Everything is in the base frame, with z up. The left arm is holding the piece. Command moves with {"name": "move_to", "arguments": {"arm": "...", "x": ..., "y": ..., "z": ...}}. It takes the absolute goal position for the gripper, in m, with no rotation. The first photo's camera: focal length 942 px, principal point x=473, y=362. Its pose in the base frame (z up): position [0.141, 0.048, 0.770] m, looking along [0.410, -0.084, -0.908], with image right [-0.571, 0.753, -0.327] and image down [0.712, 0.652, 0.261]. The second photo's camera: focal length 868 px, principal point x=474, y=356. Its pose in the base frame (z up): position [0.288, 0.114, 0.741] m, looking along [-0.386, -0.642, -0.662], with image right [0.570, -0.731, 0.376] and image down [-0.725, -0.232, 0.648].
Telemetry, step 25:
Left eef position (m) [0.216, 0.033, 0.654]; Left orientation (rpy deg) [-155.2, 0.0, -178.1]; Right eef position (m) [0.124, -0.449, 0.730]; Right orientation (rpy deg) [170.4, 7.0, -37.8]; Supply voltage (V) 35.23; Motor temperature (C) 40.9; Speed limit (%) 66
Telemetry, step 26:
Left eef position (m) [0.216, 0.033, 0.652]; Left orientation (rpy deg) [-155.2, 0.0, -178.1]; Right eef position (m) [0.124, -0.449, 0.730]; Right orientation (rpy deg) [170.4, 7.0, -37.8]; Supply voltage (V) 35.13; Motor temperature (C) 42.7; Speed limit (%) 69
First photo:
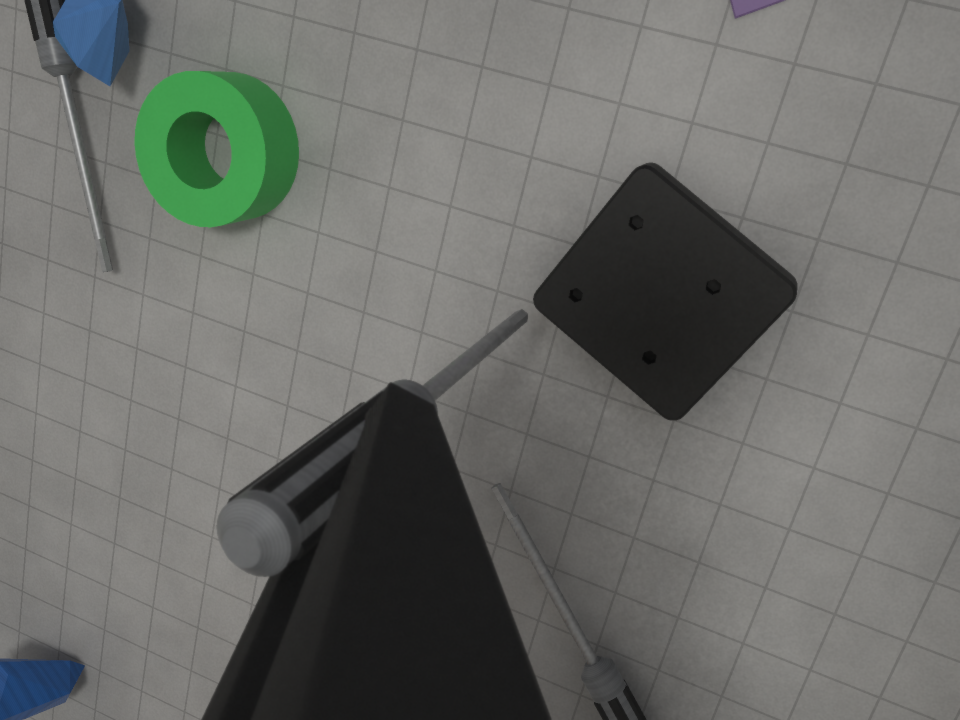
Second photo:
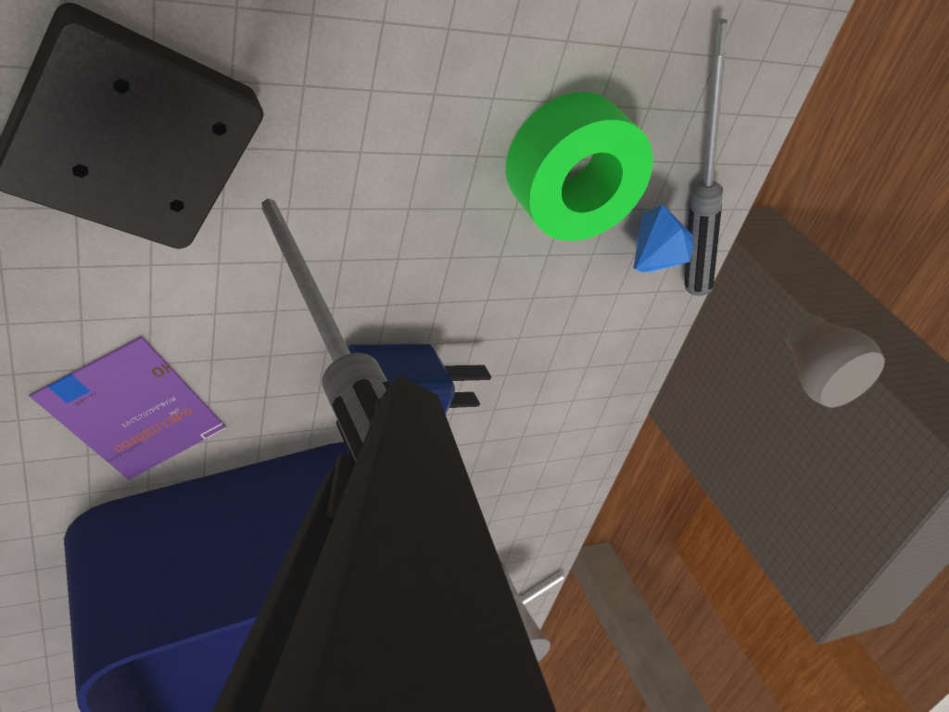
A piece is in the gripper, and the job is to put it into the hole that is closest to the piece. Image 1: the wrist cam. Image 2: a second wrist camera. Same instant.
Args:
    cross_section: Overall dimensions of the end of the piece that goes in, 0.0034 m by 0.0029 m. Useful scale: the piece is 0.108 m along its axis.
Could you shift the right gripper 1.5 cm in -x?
{"name": "move_to", "arguments": {"arm": "right", "x": 0.109, "y": -0.449, "z": 0.730}}
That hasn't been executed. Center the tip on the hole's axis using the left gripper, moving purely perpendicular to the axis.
{"name": "move_to", "arguments": {"arm": "left", "x": 0.215, "y": 0.037, "z": 0.652}}
